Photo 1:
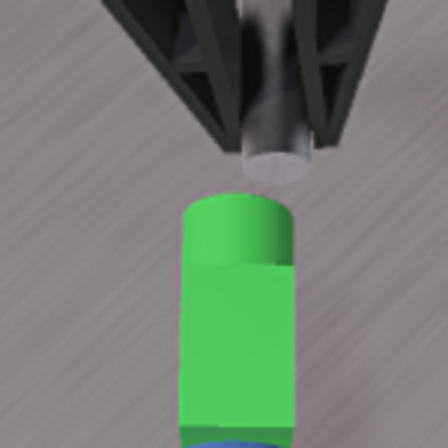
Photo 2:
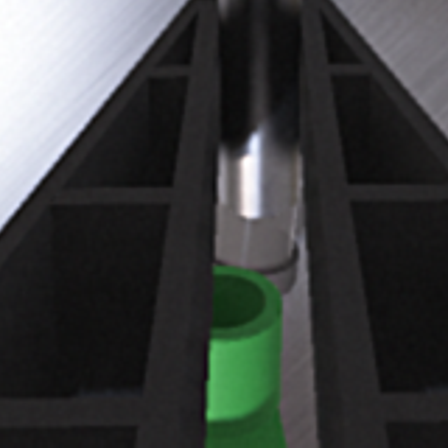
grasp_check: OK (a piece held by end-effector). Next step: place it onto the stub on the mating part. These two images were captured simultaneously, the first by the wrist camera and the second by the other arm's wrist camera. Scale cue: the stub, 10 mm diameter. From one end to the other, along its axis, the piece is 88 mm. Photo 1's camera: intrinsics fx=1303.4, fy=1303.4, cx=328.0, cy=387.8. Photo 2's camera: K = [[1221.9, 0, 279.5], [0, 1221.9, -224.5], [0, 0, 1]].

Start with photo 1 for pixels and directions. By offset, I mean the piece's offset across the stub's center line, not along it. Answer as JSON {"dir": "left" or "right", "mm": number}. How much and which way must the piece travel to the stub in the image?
{"dir": "right", "mm": 5.3}

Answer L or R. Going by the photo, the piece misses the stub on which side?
L

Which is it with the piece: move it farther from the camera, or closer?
Move it farther from the camera, 6.2 mm.

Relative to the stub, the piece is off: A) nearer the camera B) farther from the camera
A

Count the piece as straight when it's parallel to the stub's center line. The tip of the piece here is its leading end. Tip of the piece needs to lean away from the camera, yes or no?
No
